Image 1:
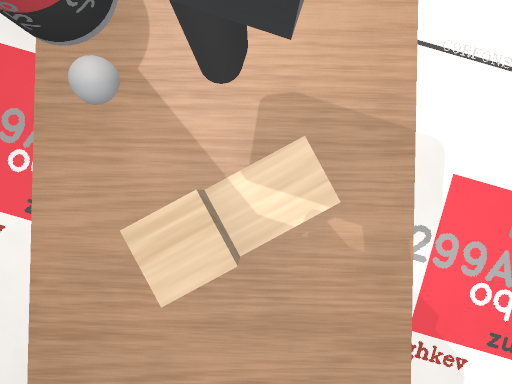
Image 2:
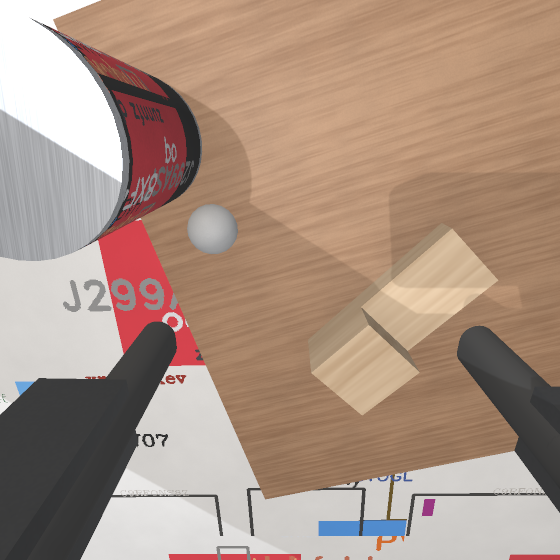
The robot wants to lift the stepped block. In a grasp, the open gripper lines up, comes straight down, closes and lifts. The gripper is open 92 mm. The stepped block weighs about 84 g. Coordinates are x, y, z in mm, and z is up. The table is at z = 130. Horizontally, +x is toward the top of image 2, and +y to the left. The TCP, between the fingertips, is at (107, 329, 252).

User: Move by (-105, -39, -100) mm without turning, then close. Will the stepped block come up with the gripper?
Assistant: No

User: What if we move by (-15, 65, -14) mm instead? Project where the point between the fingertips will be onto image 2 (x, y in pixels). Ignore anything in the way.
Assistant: (144, 354)

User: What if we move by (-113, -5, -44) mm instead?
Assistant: (311, 473)

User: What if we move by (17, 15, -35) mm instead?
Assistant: (274, 257)

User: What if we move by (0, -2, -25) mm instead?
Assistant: (316, 308)

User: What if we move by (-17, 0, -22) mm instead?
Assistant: (310, 349)

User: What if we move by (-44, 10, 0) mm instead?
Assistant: (284, 442)

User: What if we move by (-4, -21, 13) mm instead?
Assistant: (388, 375)

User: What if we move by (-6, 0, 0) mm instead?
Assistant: (315, 357)
